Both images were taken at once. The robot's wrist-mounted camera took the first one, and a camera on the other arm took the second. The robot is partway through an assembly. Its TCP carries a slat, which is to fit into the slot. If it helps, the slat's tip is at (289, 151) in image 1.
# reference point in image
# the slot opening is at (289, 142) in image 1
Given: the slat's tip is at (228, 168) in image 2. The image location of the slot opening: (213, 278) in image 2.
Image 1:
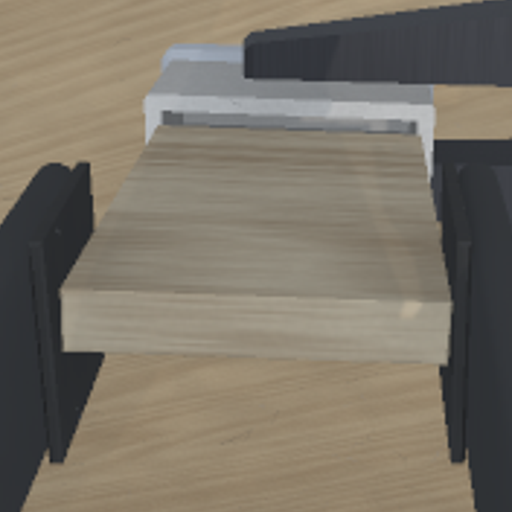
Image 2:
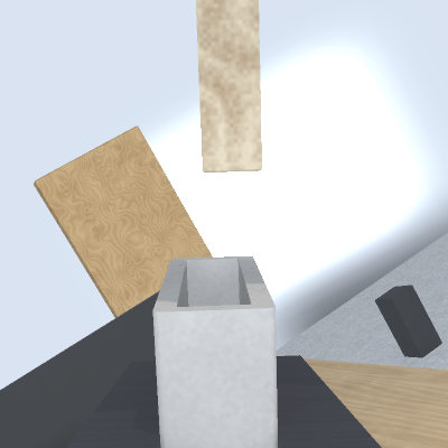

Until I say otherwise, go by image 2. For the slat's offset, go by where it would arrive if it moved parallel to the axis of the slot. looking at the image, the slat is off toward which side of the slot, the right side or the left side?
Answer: the right side
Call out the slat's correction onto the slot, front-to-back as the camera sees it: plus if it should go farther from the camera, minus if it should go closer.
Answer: +1 mm
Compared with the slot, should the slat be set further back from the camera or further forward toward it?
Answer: Further back
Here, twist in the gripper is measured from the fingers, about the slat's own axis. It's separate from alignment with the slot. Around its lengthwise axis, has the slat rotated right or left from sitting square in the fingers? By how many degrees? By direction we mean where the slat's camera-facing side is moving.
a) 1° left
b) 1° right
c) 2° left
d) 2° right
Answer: c
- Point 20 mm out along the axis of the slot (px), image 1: (281, 180)
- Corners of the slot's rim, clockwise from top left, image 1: (161, 110), (417, 120), (415, 173), (161, 163)
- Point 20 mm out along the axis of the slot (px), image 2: (207, 124)
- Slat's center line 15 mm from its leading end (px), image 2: (224, 45)
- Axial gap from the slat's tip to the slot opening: 14 mm
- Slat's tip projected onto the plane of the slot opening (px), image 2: (231, 278)
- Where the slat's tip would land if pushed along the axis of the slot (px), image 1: (294, 126)
